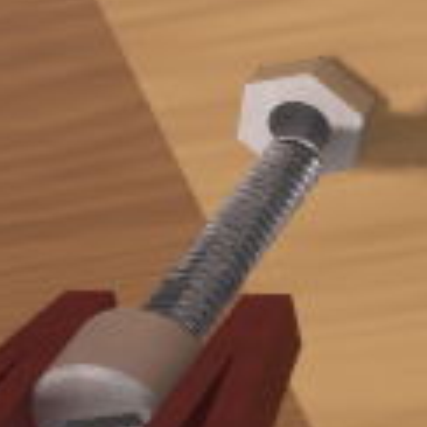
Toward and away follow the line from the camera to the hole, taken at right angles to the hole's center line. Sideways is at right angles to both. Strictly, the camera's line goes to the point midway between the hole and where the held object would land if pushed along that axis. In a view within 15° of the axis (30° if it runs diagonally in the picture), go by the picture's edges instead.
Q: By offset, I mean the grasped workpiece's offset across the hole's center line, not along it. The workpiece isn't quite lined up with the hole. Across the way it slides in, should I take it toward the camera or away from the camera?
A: toward
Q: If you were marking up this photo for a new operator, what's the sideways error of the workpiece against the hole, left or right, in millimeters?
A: Right, 2 mm
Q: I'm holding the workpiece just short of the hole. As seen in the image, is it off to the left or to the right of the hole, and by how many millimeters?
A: To the right, 2 mm
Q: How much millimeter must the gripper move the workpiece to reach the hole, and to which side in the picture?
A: 2 mm to the left
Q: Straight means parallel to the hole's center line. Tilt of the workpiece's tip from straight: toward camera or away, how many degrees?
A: Toward, 2°
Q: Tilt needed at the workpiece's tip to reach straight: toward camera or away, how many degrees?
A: Away, 2°
